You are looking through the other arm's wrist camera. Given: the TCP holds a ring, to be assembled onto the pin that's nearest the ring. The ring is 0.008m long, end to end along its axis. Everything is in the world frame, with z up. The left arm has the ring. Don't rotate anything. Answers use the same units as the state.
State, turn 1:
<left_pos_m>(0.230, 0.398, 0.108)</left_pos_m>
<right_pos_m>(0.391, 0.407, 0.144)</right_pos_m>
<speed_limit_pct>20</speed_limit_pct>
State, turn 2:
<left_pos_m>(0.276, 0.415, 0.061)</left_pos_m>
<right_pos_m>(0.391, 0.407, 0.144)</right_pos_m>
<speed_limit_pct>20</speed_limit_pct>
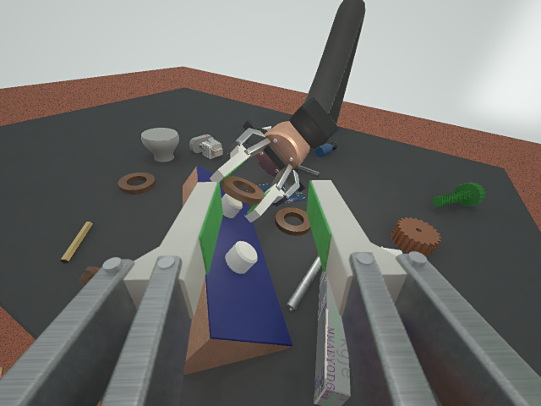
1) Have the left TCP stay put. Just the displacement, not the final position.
(0.000, 0.000, 0.000)

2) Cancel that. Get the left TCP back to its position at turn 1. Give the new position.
(0.230, 0.398, 0.108)
